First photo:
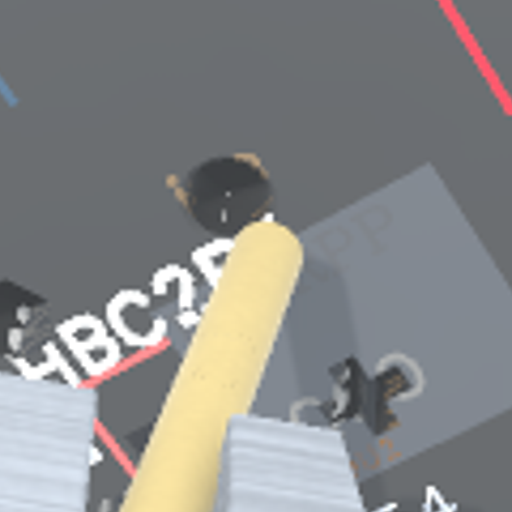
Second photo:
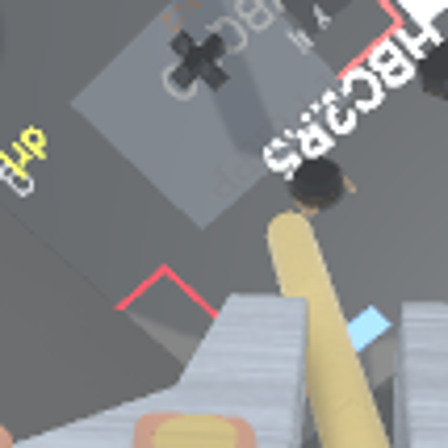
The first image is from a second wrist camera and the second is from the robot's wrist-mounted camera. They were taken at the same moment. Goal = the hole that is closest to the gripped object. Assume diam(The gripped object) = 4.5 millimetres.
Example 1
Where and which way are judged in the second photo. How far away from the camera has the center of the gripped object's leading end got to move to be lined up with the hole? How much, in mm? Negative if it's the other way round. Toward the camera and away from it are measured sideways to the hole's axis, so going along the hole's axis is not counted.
-1.5
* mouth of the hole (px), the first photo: [228, 200]
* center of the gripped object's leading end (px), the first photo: [267, 254]
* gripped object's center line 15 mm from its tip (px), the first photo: [221, 372]
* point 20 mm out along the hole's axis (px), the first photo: [203, 353]
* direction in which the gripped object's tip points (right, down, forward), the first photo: [0.21, -0.55, 0.81]
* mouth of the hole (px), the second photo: [316, 184]
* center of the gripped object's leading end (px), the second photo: [289, 233]
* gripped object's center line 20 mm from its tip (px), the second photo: [318, 327]
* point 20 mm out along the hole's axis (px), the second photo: [321, 262]
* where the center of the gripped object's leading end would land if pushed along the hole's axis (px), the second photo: [289, 198]
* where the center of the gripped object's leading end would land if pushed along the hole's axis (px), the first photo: [275, 186]
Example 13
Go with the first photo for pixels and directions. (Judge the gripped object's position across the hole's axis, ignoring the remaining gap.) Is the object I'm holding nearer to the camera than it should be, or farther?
It's nearer than it should be.
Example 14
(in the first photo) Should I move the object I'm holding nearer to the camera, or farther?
I should move it farther.
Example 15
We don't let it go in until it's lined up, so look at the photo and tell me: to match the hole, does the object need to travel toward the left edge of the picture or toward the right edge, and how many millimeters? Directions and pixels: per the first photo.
Toward the left edge, 3.0 mm
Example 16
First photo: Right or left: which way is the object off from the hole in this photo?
It's off to the right.
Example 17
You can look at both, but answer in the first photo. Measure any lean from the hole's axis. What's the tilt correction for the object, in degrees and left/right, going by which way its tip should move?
7° left
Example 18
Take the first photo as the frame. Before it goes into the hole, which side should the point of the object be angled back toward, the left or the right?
It should be angled back toward the left.
